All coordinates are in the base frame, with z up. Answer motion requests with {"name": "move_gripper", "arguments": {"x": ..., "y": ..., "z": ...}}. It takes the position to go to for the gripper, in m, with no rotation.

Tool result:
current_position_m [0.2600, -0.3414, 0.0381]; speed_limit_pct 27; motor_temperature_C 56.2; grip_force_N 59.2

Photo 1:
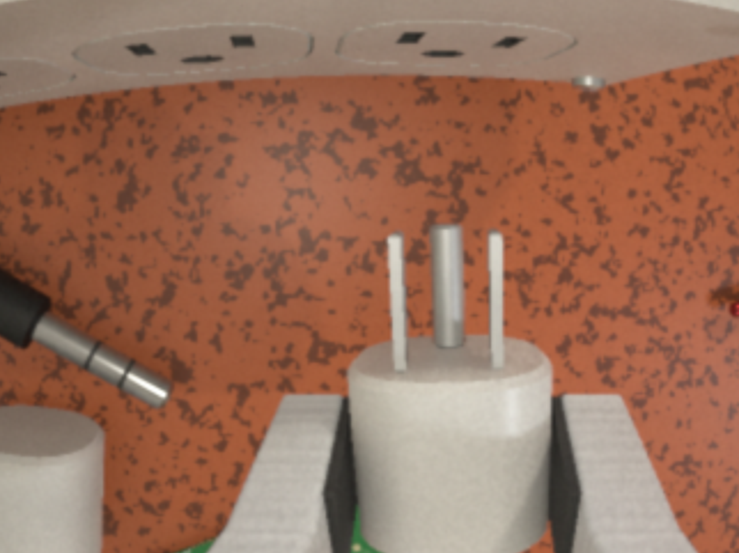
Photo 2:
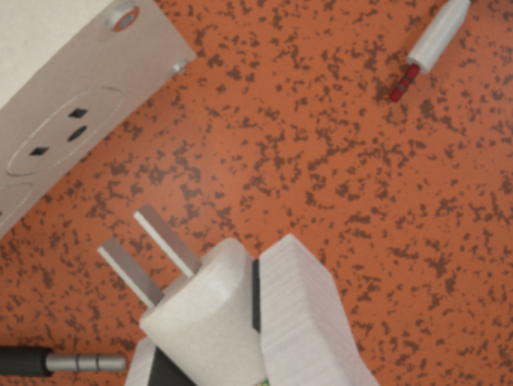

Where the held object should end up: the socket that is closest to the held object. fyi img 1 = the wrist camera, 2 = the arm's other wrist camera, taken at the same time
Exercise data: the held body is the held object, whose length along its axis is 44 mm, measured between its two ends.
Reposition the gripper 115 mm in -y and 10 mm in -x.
{"name": "move_gripper", "arguments": {"x": 0.2500, "y": -0.4564, "z": 0.0381}}
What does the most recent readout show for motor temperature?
56.2 C
